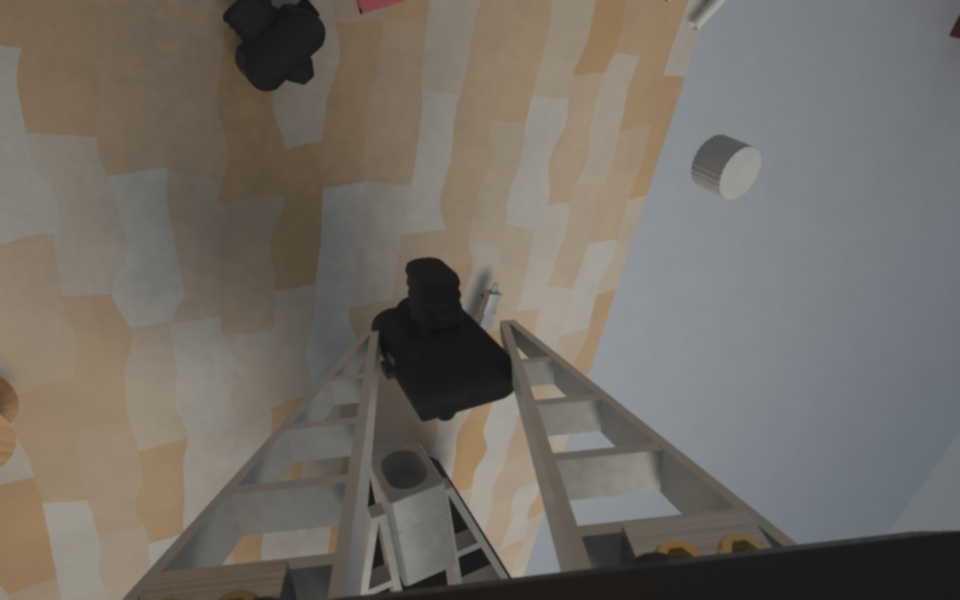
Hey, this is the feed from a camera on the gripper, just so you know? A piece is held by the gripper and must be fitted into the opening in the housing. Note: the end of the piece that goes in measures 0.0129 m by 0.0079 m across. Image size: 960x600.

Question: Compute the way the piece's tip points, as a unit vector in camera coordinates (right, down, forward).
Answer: [0.05, 0.91, 0.41]

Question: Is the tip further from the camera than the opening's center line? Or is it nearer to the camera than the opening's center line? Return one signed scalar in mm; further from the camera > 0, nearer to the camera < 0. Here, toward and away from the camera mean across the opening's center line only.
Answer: 3

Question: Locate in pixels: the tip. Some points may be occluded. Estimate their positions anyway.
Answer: (444, 413)

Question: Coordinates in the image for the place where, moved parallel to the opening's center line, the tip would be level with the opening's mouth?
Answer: (449, 451)

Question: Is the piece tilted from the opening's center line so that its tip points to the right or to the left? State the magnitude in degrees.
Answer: left, 2.5°

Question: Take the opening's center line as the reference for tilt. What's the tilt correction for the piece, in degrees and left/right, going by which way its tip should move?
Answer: 2.5° right

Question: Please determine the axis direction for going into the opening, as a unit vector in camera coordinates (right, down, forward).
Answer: [0.09, 0.91, 0.41]

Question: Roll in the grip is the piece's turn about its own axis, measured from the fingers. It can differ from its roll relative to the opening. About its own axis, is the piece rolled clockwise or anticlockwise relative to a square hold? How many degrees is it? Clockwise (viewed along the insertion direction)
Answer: anticlockwise, 18.1°

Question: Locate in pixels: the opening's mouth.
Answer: (403, 468)

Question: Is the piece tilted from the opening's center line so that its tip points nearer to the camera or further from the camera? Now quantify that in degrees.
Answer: further, 0.5°
